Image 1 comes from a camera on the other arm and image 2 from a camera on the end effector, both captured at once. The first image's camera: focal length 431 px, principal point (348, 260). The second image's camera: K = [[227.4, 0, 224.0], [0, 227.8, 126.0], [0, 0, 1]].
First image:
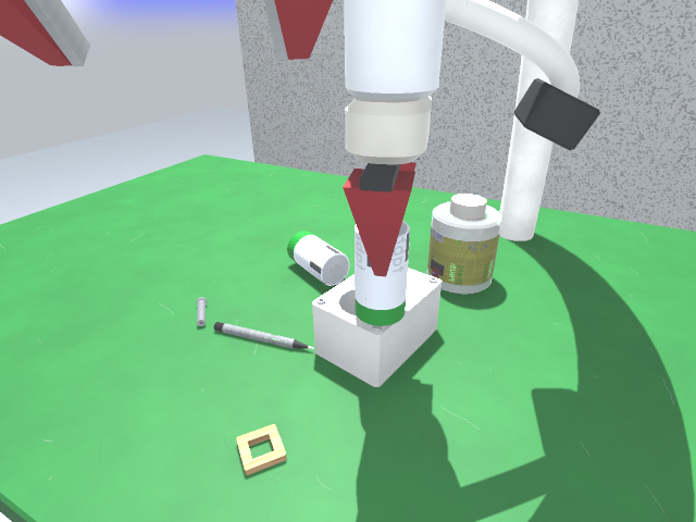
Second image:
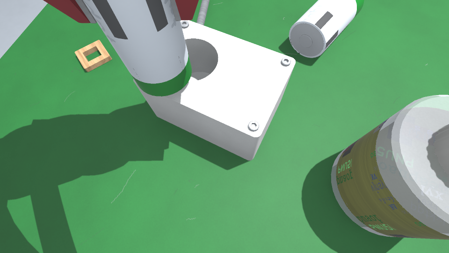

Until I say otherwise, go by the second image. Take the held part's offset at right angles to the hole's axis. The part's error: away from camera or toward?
Toward the camera.
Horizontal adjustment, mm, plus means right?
18.1 mm
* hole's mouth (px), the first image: (363, 301)
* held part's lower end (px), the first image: (379, 311)
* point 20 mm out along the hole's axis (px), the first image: (363, 277)
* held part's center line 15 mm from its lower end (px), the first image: (380, 292)
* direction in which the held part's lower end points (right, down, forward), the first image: [0.01, 0.87, 0.49]
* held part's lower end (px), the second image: (164, 72)
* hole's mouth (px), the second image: (191, 58)
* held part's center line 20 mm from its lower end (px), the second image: (153, 48)
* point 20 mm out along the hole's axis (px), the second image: (185, 34)
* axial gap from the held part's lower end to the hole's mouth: 4.3 mm
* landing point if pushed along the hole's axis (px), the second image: (165, 77)
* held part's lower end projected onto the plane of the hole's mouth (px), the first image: (379, 316)
